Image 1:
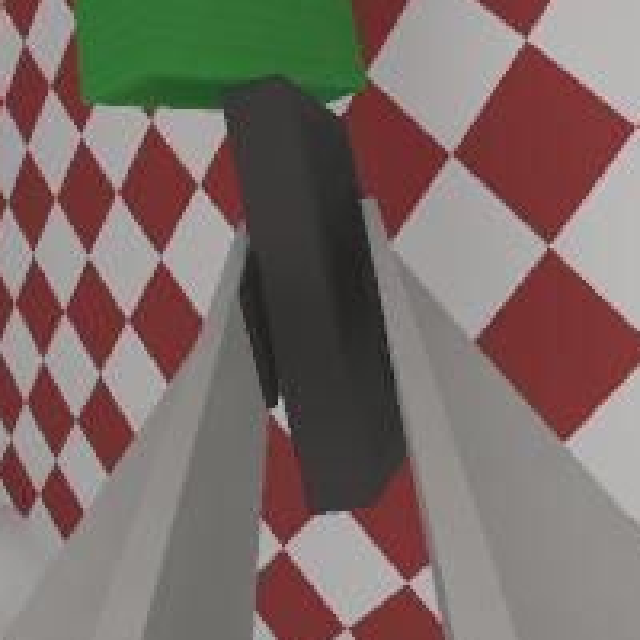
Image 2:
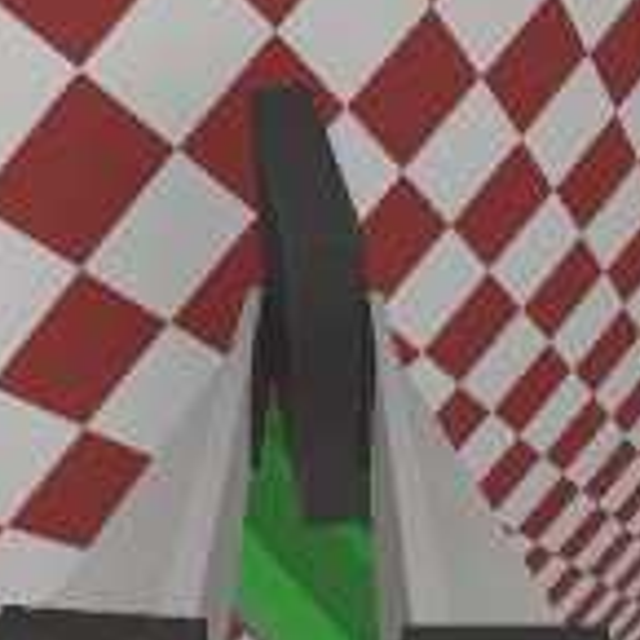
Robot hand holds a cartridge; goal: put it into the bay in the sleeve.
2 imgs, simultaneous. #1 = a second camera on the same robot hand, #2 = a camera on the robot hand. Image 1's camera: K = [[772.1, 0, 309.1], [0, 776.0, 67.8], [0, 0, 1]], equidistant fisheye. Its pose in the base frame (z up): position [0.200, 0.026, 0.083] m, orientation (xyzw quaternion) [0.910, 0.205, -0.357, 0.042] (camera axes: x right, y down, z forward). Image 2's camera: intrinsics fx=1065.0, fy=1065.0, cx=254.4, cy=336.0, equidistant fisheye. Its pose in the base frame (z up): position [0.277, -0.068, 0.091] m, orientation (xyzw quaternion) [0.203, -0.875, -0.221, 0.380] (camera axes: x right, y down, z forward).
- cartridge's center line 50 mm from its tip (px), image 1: (352, 389)
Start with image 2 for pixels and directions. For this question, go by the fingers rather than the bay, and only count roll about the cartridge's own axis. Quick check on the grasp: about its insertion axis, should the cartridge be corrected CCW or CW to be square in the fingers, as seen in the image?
CW
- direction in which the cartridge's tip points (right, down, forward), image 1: [-0.21, -0.93, 0.29]
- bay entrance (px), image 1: (236, 96)
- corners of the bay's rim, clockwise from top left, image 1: (108, 100), (153, 78), (344, 93), (298, 110)
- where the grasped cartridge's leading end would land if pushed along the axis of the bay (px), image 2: (311, 444)
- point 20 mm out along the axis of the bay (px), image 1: (255, 217)
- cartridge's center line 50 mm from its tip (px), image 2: (304, 234)
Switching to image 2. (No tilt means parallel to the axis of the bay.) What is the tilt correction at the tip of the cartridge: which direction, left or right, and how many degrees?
Left, 2°
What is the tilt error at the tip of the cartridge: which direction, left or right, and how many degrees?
Right, 2°
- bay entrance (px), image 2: (353, 482)
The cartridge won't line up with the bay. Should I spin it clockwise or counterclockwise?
Spin it 27° counterclockwise.
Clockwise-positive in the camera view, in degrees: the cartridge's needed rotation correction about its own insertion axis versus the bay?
-27°
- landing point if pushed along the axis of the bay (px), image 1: (288, 99)
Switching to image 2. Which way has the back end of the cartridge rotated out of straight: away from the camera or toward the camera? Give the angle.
Toward the camera, 3°
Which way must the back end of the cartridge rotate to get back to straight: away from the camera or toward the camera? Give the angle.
Away from the camera, 3°
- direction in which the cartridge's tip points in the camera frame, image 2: [0.06, 0.71, 0.70]
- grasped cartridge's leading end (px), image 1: (289, 105)
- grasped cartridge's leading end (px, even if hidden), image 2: (311, 440)
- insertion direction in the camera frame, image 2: [0.02, 0.74, 0.67]
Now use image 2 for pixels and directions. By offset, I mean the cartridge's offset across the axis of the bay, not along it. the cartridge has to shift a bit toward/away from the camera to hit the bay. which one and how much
toward, 9 mm
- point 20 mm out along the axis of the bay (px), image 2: (359, 407)
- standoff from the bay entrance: 1 mm
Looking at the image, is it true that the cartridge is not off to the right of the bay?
Yes
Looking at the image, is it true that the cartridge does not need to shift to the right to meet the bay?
No
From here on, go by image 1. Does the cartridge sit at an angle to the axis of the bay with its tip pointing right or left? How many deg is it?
left, 2 degrees
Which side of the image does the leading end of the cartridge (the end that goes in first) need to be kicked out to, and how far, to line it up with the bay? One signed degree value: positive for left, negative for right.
-2°
